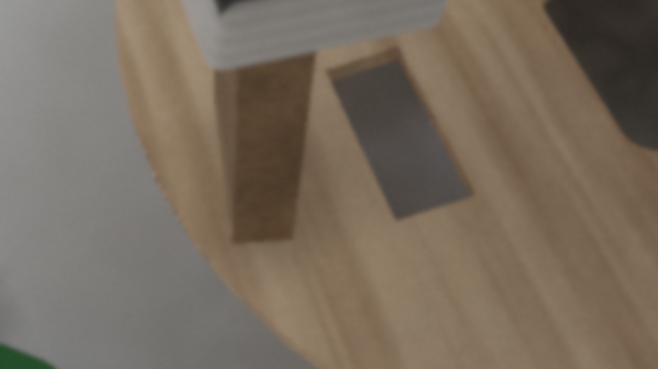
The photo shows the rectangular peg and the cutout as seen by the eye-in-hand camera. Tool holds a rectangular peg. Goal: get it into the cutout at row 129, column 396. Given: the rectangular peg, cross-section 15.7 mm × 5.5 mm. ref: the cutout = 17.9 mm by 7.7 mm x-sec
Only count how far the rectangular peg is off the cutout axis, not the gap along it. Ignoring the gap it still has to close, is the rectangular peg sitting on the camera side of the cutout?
Yes
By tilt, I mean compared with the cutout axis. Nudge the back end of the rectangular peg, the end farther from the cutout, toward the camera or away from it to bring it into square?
Away from it
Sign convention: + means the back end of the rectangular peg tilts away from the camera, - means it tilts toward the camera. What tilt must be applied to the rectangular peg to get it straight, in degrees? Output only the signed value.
+3
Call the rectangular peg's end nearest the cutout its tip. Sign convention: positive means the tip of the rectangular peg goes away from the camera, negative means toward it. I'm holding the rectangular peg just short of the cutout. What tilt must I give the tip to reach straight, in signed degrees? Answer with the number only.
-3
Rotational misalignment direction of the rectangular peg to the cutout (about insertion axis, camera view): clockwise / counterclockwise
clockwise
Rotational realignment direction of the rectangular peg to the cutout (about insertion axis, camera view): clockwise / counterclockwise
counterclockwise
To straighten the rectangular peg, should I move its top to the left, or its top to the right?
Top to the left
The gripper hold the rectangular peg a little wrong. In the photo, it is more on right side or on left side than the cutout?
Left side
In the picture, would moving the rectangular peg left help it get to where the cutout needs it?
No
